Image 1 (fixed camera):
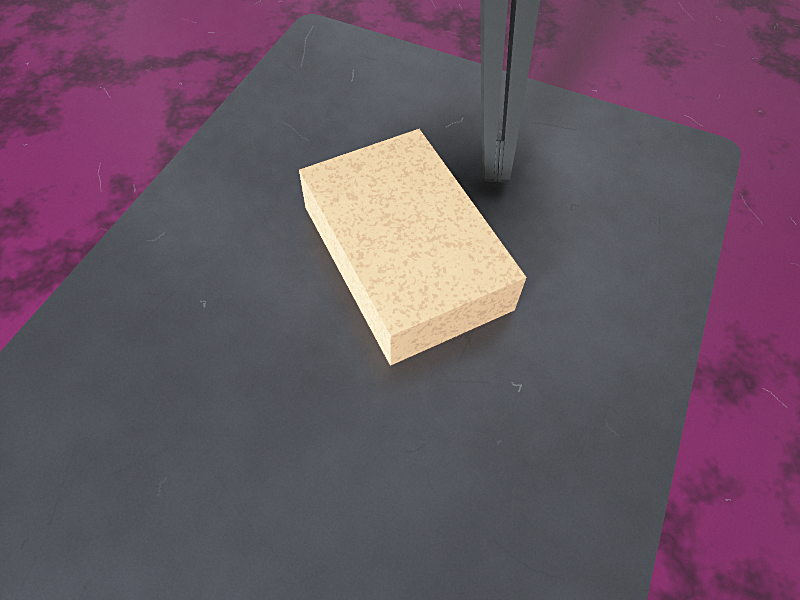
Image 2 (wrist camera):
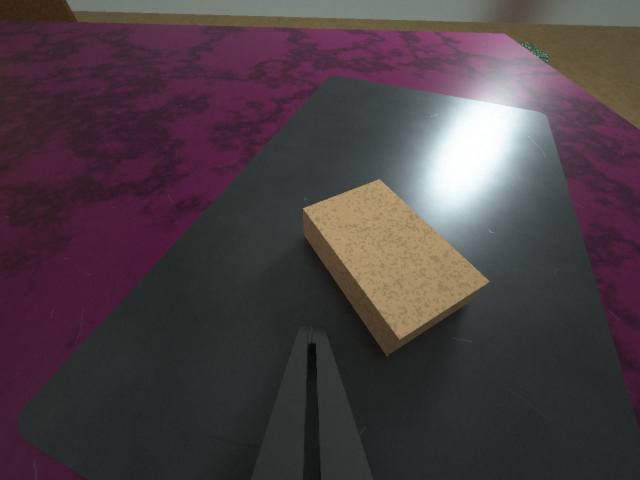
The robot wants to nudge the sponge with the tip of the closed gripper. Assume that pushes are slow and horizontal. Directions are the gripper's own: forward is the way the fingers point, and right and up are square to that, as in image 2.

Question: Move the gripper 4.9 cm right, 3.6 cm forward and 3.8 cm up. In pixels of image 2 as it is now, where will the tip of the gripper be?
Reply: (380, 258)

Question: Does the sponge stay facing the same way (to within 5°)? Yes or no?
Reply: Yes
